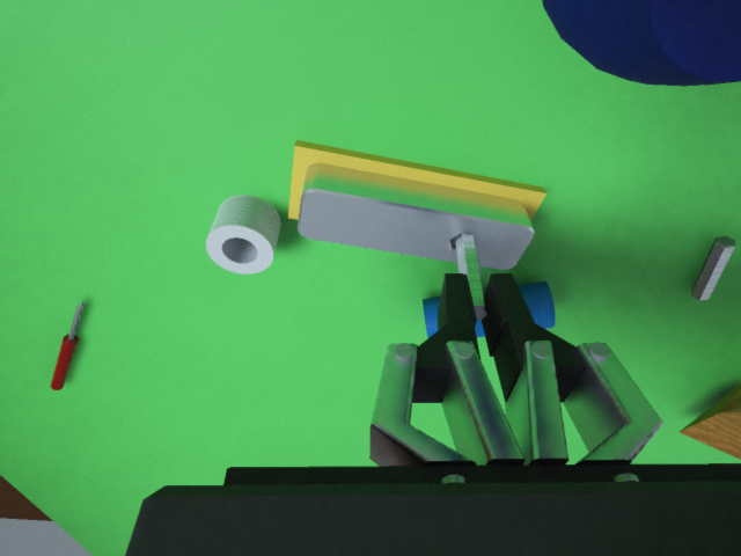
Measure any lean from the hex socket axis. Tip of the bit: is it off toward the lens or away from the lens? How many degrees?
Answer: Away from the lens, 2°
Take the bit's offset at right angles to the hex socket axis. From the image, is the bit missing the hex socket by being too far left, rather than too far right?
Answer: No
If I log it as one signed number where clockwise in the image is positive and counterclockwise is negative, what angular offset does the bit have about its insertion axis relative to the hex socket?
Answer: -11°
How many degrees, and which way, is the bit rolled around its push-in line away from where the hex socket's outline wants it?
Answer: 11° counterclockwise.
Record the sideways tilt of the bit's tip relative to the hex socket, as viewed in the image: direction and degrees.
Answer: Right, 3°
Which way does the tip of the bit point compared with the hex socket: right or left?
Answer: Right
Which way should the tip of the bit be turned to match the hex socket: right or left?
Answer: Left
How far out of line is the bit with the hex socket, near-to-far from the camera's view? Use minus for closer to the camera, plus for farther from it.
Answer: -1.1 mm
